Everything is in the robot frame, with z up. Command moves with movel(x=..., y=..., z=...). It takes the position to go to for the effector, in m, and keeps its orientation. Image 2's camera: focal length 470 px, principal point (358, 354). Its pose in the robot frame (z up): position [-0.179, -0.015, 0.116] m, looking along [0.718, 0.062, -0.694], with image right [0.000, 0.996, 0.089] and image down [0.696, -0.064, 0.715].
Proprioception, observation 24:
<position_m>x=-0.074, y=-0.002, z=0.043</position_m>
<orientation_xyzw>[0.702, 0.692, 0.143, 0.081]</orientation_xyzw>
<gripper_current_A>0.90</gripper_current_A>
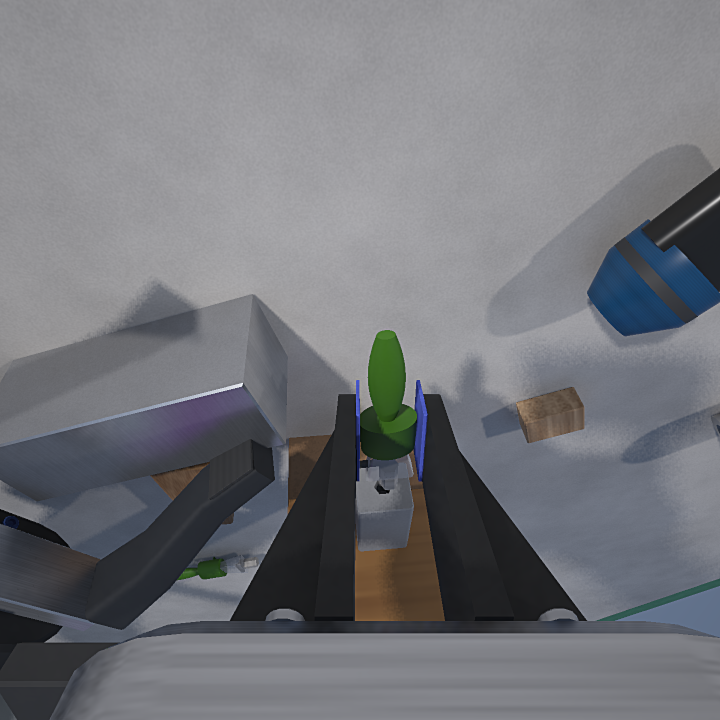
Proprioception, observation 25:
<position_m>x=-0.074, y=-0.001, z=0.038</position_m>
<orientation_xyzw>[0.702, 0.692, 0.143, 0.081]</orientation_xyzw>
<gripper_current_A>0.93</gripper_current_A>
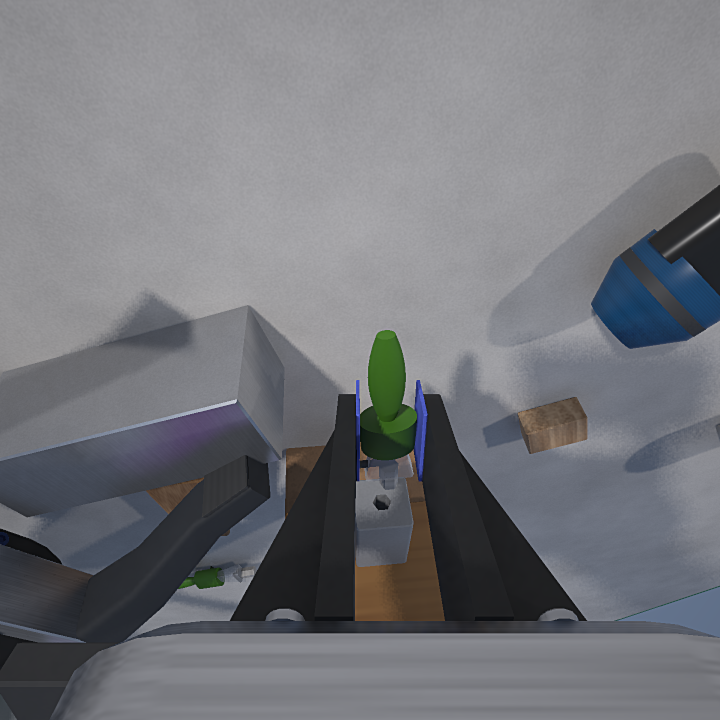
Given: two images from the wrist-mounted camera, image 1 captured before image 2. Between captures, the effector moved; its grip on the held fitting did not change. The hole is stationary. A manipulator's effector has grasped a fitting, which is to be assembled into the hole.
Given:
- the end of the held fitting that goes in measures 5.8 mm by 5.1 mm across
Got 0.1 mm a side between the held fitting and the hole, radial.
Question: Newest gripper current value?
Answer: 0.93 A
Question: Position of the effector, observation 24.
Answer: x=-0.074, y=-0.002, z=0.043
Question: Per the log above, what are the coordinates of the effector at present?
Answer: x=-0.074, y=-0.001, z=0.038
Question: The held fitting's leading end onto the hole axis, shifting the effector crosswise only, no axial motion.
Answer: movel(x=-0.074, y=-0.003, z=0.040)
